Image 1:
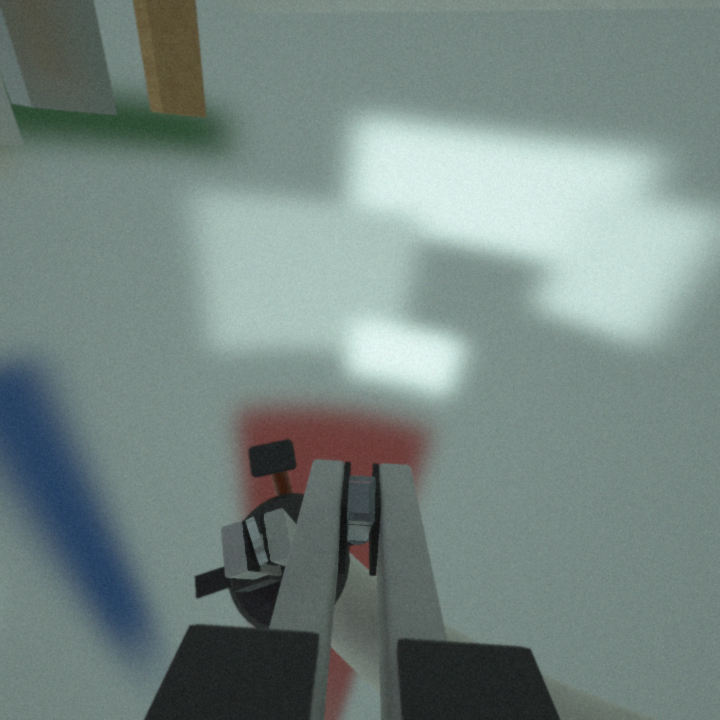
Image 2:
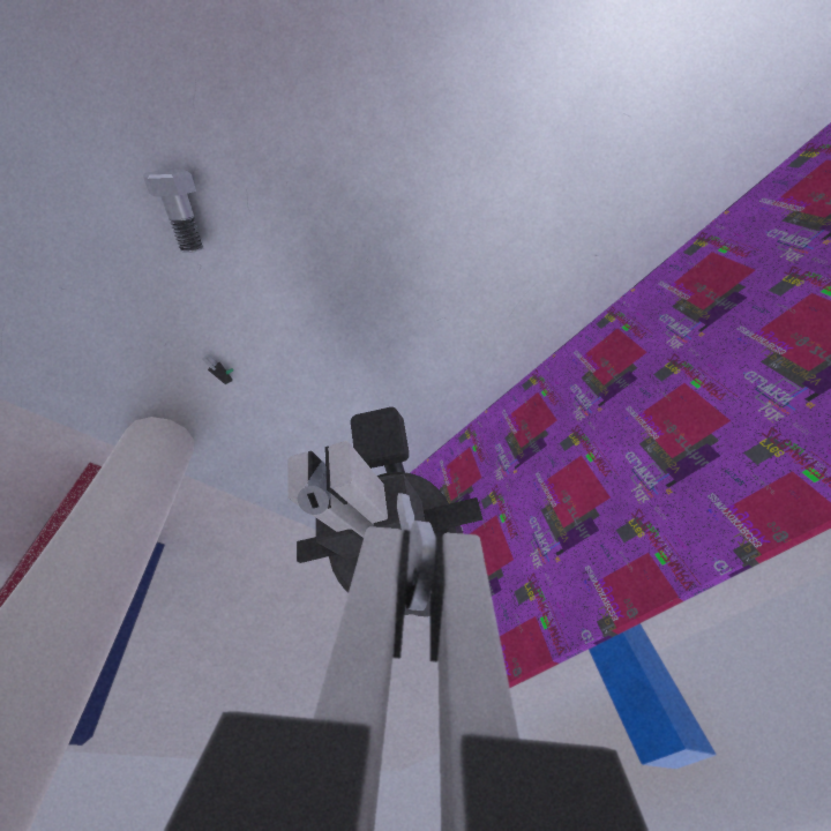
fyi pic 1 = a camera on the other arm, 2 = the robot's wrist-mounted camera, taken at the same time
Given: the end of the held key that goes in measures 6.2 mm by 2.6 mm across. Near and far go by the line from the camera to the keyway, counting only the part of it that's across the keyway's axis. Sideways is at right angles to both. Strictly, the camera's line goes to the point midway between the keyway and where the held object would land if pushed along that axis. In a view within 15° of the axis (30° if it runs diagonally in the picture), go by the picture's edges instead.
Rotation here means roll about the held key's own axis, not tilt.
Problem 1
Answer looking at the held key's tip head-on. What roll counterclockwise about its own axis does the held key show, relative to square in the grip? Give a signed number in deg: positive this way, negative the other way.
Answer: 9
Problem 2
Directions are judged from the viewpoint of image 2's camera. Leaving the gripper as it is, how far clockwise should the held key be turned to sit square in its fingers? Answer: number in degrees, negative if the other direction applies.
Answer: -9
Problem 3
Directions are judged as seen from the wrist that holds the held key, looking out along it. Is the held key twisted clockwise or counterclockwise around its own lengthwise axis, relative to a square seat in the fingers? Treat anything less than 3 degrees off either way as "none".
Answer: clockwise
